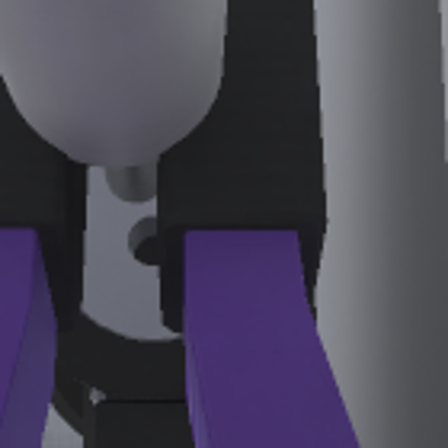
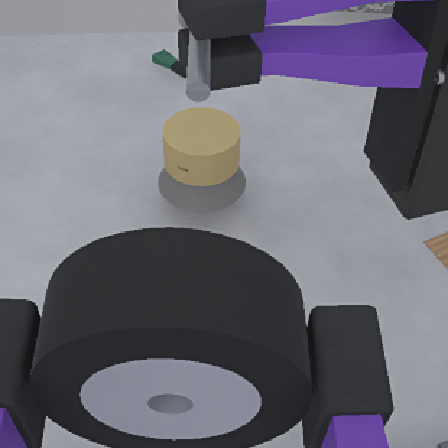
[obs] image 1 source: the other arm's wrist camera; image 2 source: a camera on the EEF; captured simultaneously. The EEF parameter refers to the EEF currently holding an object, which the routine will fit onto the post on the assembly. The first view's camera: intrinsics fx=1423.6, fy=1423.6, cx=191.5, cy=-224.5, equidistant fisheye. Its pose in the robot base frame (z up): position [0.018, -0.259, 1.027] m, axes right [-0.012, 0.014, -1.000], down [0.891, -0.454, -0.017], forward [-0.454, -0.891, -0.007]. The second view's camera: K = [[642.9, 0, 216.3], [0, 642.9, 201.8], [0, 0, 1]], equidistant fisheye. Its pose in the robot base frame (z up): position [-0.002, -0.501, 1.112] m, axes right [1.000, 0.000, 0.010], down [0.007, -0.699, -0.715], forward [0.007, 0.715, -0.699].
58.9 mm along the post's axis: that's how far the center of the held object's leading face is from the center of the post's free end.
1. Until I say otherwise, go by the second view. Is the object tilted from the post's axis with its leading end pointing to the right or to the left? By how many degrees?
0 degrees
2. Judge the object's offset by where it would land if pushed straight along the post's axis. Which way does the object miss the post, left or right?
left
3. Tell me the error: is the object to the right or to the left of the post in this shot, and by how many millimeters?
To the left, 3 millimeters
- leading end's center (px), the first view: (153, 240)
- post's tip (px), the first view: (136, 172)
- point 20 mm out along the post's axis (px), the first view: (143, 210)
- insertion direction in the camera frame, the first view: [0.00, -0.45, -0.89]
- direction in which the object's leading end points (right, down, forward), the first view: [-0.01, -0.46, -0.89]
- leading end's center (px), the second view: (174, 310)
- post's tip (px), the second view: (198, 92)
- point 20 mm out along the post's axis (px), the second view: (195, 149)
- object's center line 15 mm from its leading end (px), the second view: (170, 393)
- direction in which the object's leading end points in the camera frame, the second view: [0.00, -0.71, 0.70]
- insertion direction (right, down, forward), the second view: [0.00, -0.71, 0.71]
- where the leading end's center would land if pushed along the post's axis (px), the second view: (186, 91)
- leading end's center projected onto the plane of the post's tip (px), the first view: (136, 144)
